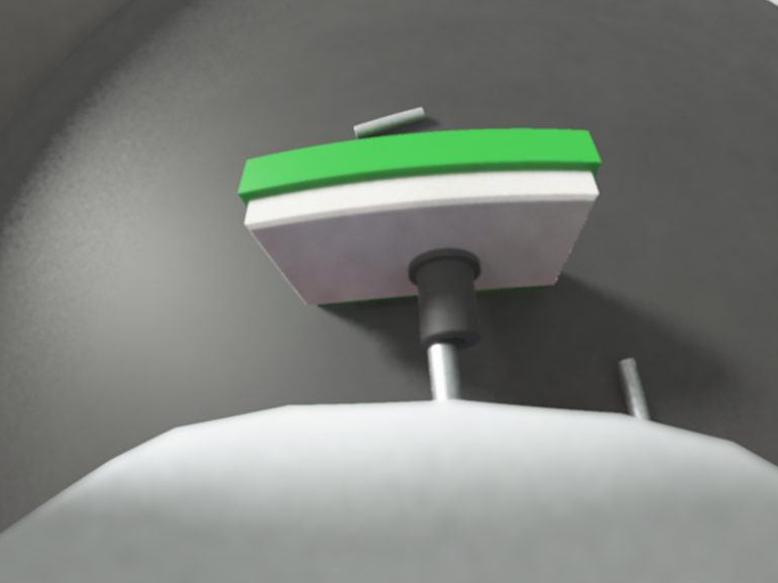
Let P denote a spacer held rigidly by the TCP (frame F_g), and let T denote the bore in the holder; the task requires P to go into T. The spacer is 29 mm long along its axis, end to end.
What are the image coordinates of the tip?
(442, 349)

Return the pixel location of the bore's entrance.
(451, 342)

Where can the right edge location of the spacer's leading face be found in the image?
(456, 347)

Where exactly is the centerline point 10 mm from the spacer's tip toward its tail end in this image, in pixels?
(447, 395)

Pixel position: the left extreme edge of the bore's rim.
(436, 343)

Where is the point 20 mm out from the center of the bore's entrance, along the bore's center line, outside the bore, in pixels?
(460, 436)

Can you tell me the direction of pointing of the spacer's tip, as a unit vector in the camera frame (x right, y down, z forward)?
[-0.12, -0.92, 0.37]

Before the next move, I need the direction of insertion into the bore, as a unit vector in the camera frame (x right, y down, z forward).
[-0.09, -0.94, 0.34]

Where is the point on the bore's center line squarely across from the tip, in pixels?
(451, 348)

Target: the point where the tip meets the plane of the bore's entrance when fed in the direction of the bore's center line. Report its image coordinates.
(441, 343)

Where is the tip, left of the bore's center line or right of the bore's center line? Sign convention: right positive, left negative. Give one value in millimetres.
-2

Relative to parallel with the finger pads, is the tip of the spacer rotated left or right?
Left
